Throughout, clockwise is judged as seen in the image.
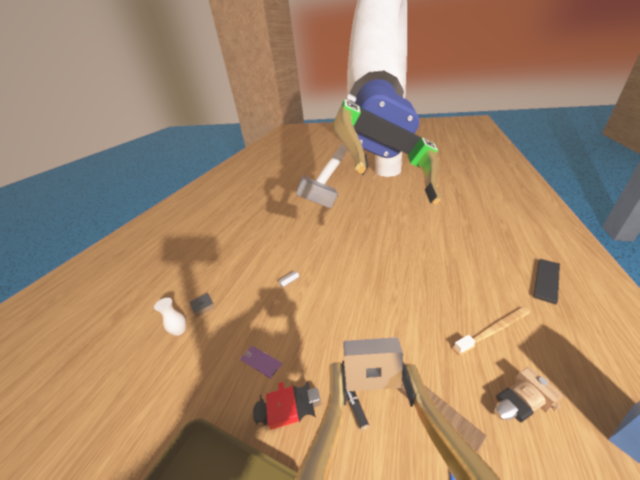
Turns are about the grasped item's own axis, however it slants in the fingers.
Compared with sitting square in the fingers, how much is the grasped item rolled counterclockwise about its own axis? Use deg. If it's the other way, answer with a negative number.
6

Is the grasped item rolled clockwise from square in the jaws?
no
